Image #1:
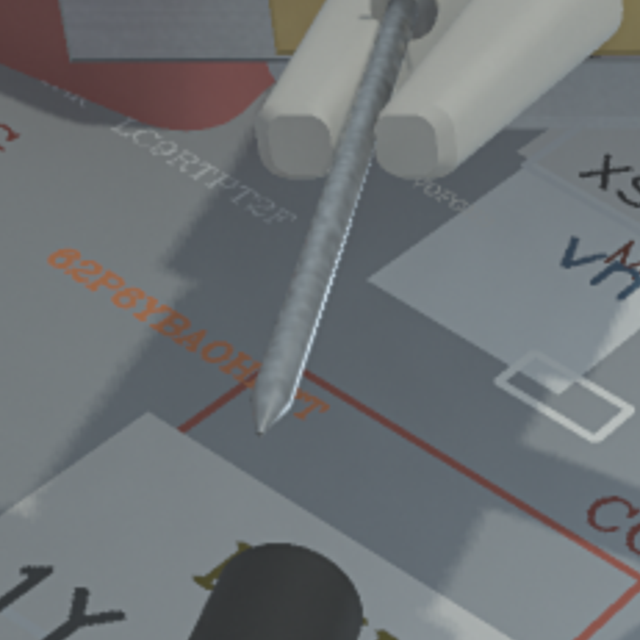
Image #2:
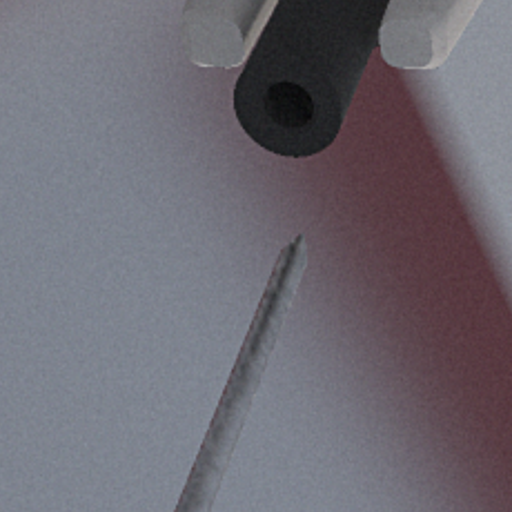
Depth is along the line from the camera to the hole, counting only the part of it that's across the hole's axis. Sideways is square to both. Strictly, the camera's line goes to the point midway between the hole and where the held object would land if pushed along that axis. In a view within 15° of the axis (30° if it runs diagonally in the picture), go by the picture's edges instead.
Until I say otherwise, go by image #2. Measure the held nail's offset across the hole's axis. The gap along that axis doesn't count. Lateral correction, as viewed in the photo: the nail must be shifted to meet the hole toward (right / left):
Left
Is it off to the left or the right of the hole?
right
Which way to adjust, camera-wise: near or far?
Near.
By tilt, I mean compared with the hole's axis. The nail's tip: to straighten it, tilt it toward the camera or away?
Away, by 5°.
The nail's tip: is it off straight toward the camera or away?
Toward, by 5°.
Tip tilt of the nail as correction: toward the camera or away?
As correction, the tip should be tilted 5° away from the camera.
